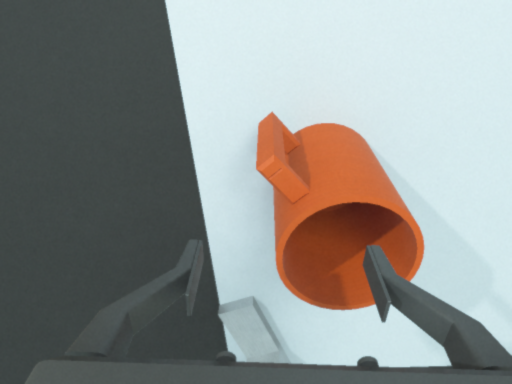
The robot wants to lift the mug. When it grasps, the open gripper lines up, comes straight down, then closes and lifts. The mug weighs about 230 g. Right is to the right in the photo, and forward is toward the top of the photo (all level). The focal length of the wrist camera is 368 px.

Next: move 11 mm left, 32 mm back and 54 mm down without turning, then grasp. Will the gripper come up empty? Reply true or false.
false

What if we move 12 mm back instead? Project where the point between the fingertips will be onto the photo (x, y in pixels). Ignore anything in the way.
[282, 275]

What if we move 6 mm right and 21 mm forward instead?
[302, 207]

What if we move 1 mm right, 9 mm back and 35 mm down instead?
[282, 222]

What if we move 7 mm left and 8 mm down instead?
[266, 239]
